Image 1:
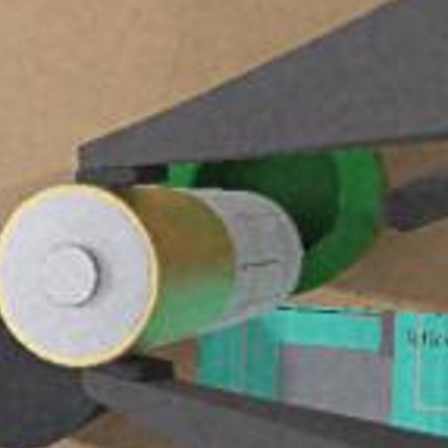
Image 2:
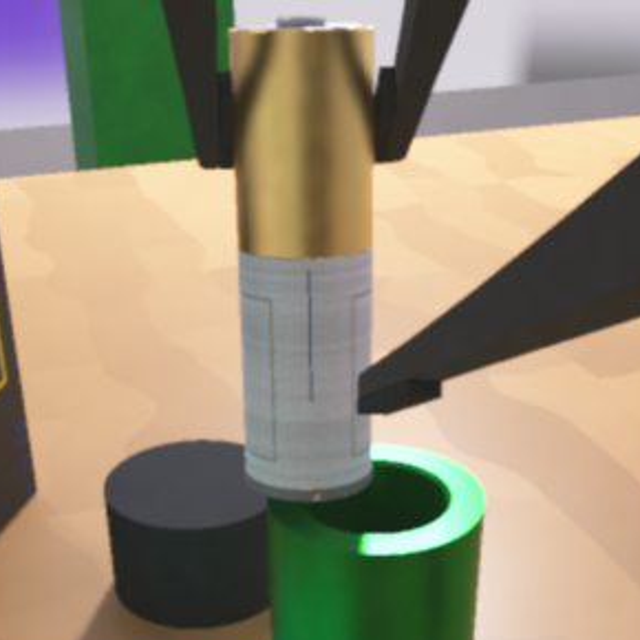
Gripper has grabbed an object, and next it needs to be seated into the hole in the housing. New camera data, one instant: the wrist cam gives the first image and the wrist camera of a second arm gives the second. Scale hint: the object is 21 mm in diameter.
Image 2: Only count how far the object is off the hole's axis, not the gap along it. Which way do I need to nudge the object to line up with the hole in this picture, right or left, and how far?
Right, 11.1 mm
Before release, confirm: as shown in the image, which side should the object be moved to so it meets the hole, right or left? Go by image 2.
Right
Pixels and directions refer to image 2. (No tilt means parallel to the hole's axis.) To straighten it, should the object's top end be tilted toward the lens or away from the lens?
Toward the lens, 7 degrees.
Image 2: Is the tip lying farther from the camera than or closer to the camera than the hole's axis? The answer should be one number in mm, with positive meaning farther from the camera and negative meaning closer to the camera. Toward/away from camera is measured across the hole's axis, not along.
2.9
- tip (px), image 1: x=240, y=254
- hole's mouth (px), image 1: x=265, y=189
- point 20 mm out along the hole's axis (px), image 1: x=248, y=188
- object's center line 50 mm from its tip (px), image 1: x=133, y=267
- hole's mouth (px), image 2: x=375, y=495
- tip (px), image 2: x=309, y=479
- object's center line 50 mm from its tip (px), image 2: x=303, y=170
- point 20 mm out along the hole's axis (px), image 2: x=377, y=384
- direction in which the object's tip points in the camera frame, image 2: [0.02, 0.91, 0.41]
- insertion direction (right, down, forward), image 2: [0.01, 0.85, 0.52]
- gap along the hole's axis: 1.4 mm
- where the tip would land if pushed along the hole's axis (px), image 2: x=309, y=486
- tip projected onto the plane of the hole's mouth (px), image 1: x=242, y=254
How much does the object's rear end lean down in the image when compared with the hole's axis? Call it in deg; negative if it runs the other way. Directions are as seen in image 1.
0
